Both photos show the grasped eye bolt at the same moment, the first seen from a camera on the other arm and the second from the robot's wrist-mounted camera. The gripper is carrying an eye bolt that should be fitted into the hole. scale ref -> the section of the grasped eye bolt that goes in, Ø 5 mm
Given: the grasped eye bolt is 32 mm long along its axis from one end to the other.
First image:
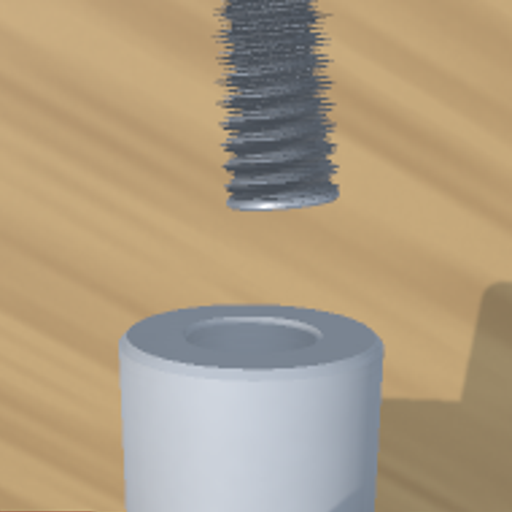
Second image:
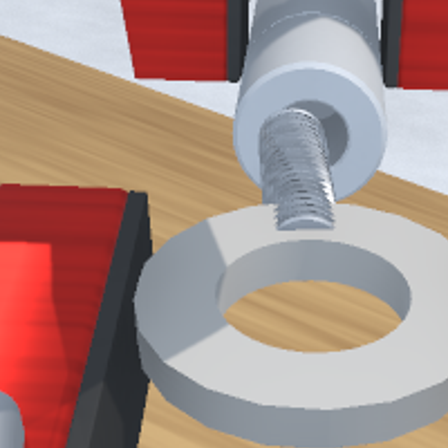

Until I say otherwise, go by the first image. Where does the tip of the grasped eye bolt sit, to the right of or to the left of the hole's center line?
right
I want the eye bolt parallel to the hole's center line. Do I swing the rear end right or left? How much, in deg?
5° right
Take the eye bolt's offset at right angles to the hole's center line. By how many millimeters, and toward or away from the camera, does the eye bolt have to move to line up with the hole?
3 mm away from the camera.
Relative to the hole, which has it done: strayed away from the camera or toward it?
toward
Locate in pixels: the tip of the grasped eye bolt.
(283, 202)
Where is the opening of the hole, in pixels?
(251, 334)
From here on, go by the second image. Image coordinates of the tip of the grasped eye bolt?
(291, 137)
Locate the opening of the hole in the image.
(309, 138)
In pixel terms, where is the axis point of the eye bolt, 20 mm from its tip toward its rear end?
(310, 292)
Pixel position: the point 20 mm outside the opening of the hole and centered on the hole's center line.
(303, 267)
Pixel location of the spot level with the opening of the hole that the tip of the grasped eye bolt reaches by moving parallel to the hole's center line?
(294, 104)
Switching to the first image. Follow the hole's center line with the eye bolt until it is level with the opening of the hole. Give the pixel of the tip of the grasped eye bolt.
(280, 351)
